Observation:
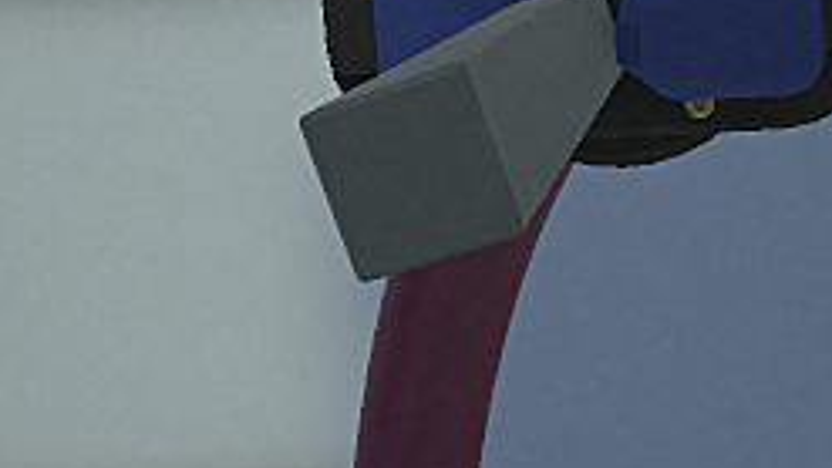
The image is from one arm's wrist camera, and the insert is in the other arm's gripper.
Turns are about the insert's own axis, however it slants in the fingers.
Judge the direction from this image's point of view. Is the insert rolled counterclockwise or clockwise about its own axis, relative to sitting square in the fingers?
Counterclockwise
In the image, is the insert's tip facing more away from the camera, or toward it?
Toward
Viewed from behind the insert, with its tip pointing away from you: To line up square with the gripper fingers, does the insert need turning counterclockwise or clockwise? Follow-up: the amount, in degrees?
Counterclockwise, 15.9°
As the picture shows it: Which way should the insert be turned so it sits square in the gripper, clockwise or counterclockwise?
Clockwise
